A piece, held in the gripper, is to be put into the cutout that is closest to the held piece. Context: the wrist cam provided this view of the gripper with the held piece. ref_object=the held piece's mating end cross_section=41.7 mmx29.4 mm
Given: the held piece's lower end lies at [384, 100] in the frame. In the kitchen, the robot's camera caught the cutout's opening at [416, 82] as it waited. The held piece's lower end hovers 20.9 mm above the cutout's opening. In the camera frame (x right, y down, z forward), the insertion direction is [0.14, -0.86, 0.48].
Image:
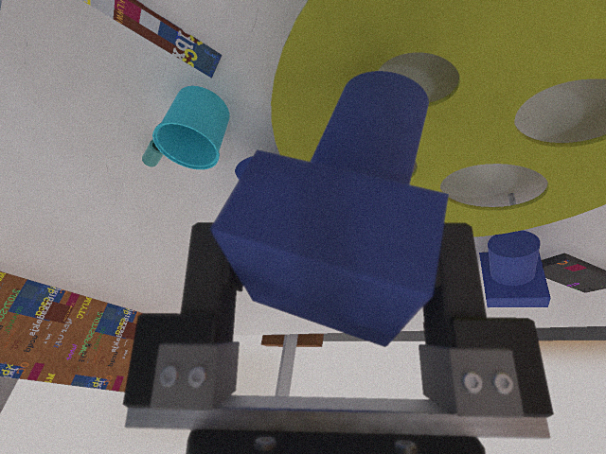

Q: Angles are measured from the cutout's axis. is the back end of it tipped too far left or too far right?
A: left

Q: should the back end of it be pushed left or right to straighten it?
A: right

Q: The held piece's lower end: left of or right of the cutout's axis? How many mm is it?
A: Left, 16 mm

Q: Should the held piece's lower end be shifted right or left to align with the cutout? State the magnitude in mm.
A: Right, 16 mm

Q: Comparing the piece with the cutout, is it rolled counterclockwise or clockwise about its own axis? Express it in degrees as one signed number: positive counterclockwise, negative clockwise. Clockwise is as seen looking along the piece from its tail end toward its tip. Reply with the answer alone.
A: 11

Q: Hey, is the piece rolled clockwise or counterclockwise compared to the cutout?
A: Counterclockwise

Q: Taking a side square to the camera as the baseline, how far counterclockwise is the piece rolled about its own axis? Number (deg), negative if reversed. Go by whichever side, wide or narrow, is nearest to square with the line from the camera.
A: 7

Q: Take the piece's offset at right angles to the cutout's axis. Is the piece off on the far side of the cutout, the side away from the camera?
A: No

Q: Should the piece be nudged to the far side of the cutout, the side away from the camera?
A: Yes

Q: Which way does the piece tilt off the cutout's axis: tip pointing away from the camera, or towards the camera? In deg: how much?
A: Away, 4°

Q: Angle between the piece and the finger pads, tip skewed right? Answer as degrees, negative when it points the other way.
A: 19
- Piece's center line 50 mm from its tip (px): [358, 174]
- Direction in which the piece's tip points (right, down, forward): [0.34, -0.81, 0.47]
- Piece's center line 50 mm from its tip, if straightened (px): [382, 180]
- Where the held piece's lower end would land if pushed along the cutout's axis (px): [384, 73]
